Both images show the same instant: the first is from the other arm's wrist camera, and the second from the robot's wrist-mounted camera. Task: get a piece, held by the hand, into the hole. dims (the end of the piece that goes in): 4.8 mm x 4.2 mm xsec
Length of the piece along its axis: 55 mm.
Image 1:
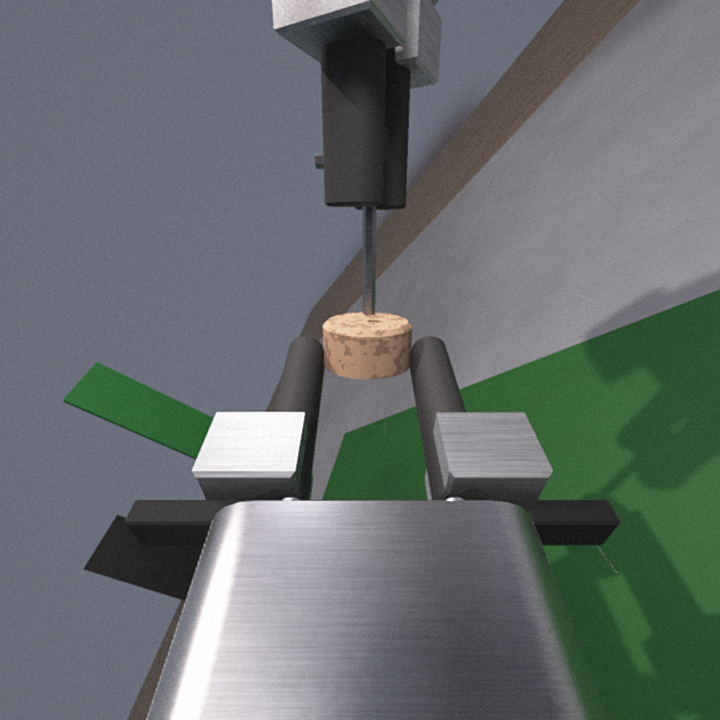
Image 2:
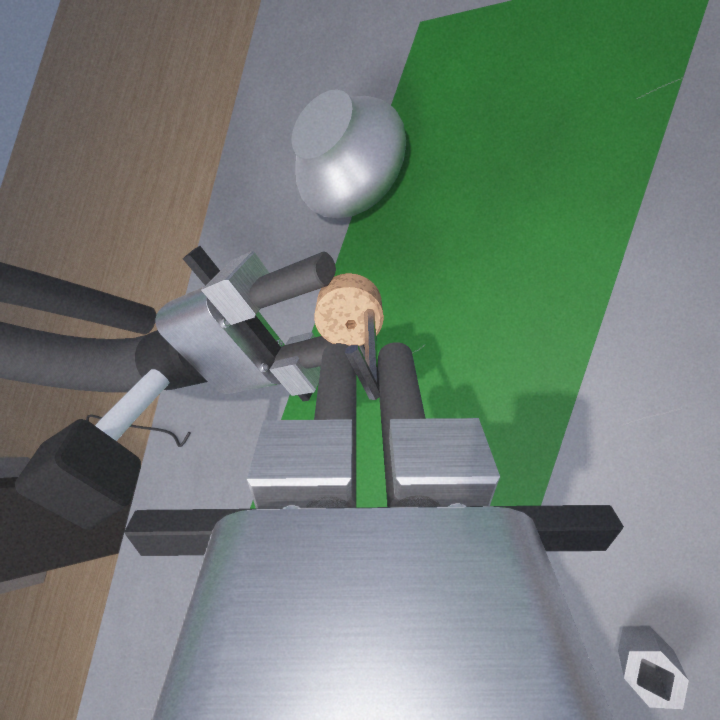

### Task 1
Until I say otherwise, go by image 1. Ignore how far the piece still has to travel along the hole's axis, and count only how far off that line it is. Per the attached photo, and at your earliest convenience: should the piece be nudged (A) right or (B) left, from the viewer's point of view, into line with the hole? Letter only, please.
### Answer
A
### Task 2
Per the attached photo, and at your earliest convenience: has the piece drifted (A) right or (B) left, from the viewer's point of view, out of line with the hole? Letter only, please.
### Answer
B
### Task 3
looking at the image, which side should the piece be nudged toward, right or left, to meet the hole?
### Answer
right
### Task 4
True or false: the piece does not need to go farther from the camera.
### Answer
True
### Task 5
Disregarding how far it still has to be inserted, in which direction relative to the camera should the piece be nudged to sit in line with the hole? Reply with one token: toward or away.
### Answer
toward
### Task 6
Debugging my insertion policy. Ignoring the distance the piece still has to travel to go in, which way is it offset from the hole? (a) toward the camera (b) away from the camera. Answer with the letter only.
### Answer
b
